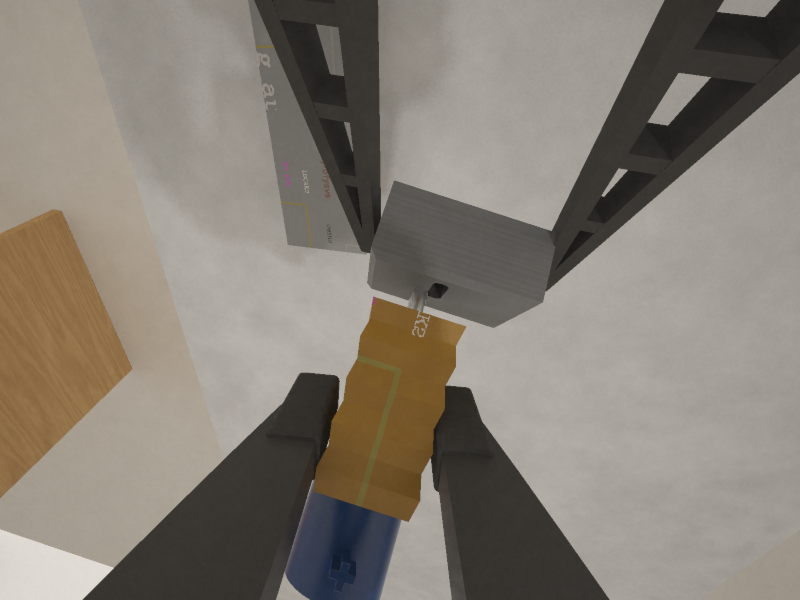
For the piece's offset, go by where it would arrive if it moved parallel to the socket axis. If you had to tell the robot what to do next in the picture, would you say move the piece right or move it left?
I'd say move it right.

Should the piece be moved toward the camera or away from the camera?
toward the camera
